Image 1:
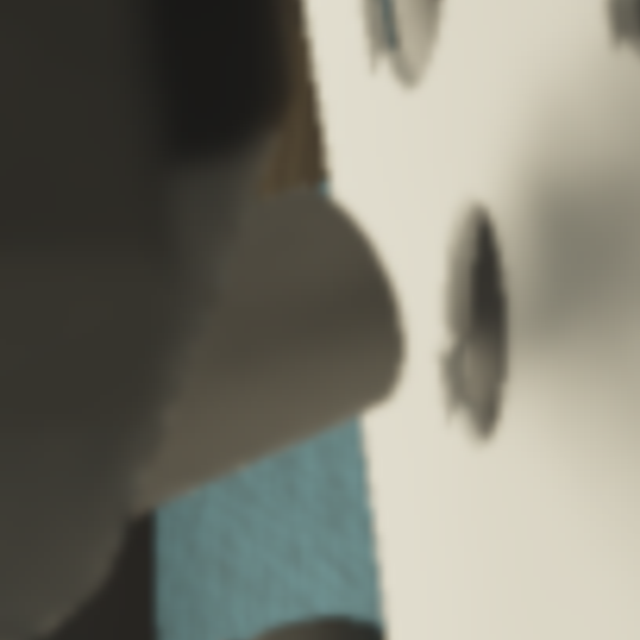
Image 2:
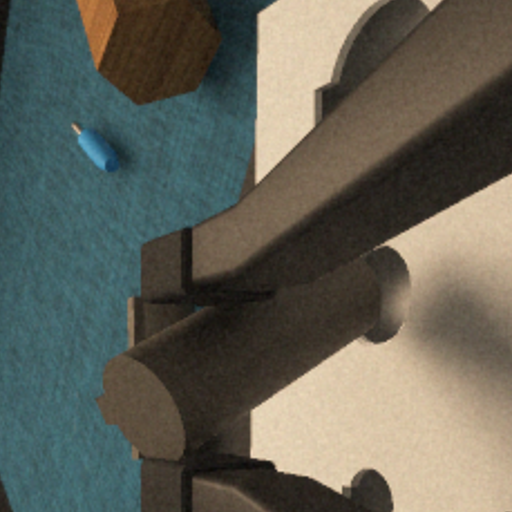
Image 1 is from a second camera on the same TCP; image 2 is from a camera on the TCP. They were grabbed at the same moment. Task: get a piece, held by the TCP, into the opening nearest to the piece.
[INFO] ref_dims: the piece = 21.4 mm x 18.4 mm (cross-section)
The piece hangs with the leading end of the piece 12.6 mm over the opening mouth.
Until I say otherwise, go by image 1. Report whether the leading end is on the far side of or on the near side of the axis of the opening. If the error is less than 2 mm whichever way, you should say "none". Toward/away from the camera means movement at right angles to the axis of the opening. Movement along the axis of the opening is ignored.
near side
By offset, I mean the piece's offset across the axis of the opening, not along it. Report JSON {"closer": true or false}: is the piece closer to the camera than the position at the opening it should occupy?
{"closer": true}
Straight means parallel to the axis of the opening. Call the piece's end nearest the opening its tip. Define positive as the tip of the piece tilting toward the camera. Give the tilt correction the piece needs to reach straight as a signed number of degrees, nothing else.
22
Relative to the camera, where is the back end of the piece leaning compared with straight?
Toward the camera
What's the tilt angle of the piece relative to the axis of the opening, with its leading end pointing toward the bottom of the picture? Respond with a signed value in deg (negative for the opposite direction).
-18
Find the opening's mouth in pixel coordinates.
(474, 321)
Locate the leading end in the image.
(332, 299)
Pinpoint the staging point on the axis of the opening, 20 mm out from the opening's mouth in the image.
(231, 329)
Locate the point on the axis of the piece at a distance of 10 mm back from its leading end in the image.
(228, 342)
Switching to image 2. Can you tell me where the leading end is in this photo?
(339, 290)
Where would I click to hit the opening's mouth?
(374, 294)
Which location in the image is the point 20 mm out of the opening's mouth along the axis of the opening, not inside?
(290, 289)
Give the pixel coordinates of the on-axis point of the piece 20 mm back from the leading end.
(269, 333)
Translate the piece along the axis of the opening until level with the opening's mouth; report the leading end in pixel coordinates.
(391, 293)
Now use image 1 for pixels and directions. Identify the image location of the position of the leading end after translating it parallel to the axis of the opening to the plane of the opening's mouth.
(488, 294)
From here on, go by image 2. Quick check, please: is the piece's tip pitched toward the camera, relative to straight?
No
